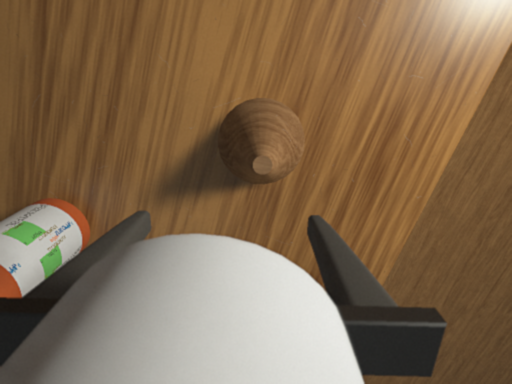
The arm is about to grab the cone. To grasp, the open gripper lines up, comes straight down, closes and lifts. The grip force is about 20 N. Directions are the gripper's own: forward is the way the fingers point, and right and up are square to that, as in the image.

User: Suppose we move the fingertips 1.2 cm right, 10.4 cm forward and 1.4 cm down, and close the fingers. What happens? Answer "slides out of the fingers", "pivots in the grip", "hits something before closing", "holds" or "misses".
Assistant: slides out of the fingers

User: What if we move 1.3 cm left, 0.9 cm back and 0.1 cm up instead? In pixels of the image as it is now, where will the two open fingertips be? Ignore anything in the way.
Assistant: (109, 228) and (277, 232)

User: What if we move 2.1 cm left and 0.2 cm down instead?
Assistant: (100, 223) and (256, 227)

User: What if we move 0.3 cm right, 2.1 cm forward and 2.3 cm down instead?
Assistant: (173, 245) and (302, 248)

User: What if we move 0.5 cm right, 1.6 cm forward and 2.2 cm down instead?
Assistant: (175, 248) and (309, 251)
